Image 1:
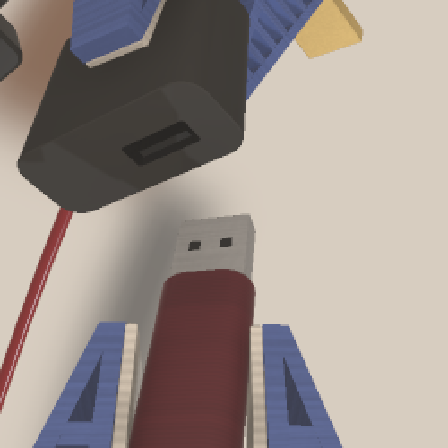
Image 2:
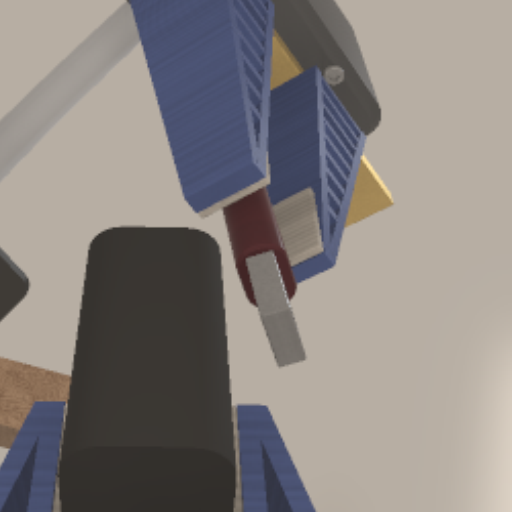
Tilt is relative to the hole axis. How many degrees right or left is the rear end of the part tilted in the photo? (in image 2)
6° left.
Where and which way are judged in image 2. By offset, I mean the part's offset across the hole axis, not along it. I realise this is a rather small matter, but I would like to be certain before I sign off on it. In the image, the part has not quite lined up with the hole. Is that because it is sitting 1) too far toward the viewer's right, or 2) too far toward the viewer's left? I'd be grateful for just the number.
1
